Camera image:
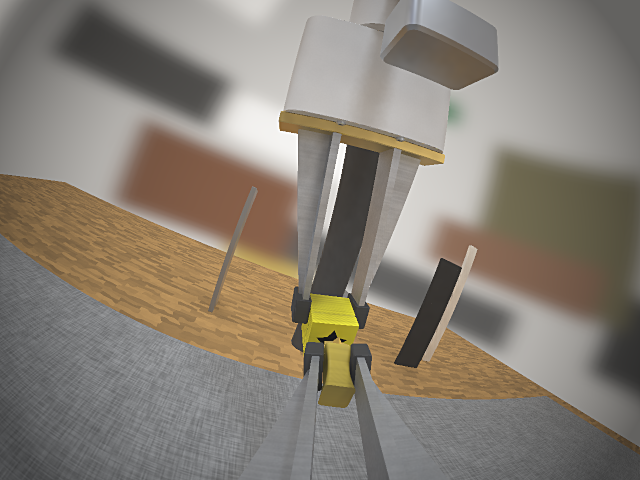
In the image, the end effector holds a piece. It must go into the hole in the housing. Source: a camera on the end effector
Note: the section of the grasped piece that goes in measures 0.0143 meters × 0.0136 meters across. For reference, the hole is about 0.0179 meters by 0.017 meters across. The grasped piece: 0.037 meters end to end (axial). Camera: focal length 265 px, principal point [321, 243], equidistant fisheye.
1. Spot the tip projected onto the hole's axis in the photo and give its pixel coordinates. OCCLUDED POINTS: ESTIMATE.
[331, 344]
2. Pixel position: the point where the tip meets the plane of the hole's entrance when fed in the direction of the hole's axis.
[335, 343]
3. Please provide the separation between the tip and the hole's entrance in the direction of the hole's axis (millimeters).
1.9 mm
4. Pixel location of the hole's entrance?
[330, 342]
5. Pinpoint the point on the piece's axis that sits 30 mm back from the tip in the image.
[336, 386]
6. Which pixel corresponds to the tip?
[335, 345]
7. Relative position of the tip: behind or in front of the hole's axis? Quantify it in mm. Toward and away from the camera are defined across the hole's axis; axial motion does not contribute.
Behind, 1.2 mm
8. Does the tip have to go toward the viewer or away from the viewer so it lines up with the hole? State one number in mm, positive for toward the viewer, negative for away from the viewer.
1.2
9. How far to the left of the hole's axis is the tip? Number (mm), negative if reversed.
-2.4
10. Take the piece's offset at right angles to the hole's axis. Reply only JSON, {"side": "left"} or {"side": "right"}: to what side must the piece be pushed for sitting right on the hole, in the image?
{"side": "left"}
